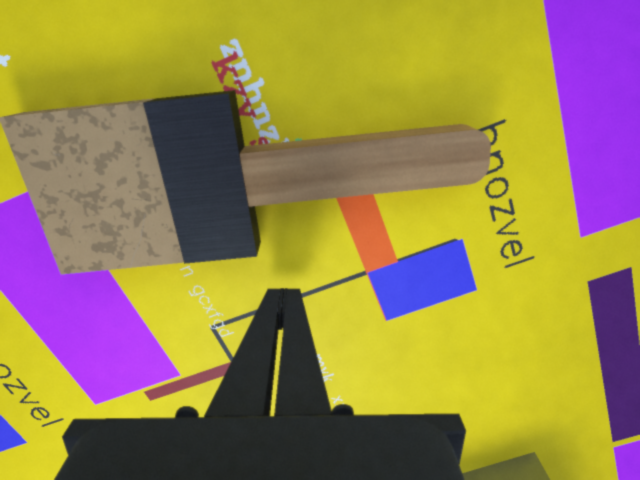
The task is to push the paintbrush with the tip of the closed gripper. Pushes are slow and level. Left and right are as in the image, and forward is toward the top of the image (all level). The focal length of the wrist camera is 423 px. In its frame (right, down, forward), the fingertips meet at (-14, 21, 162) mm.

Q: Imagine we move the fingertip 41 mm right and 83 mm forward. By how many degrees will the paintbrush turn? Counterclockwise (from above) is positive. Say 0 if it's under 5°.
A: 27

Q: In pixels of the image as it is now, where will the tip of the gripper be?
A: (407, 61)

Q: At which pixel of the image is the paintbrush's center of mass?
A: (217, 179)
